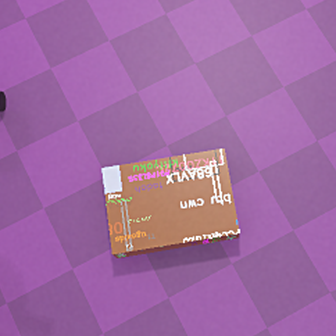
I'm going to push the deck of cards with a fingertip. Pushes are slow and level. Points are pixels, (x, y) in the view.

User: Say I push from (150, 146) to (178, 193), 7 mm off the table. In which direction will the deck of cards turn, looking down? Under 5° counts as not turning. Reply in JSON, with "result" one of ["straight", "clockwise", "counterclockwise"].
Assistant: {"result": "clockwise"}
